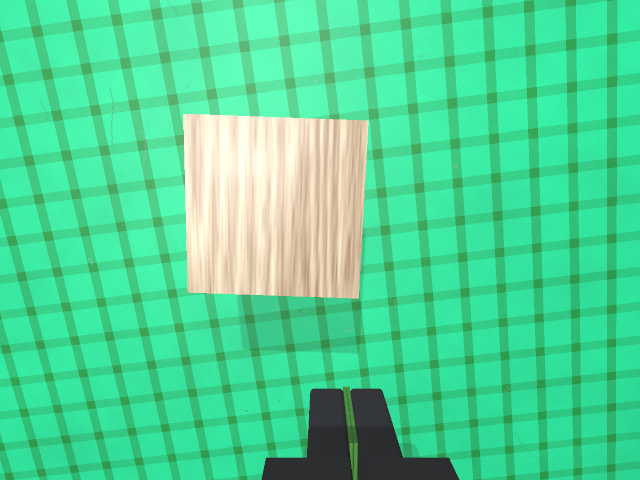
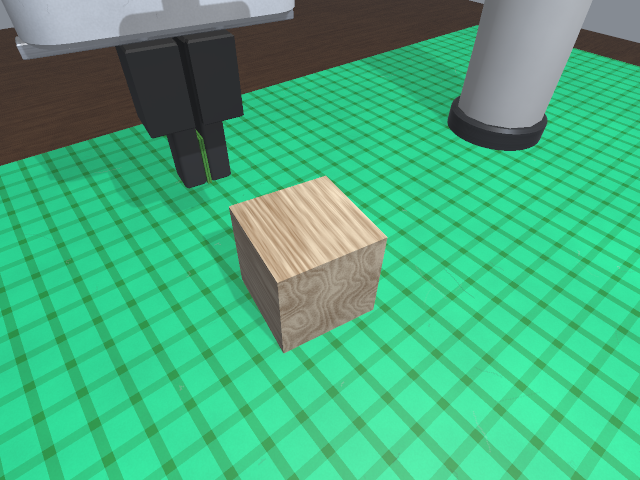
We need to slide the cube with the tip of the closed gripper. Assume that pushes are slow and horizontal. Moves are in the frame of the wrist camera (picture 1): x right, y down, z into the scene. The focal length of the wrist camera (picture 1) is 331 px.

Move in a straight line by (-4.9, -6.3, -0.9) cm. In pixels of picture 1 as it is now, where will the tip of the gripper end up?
(216, 253)

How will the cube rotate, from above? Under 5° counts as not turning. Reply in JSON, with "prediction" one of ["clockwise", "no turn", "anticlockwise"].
{"prediction": "clockwise"}

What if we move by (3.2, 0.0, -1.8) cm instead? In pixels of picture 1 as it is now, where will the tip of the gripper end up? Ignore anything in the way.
(443, 435)

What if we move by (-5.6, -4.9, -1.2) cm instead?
(196, 290)

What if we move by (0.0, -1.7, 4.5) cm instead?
(339, 334)

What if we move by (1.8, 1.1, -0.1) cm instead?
(392, 439)

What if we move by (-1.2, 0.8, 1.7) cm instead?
(316, 407)
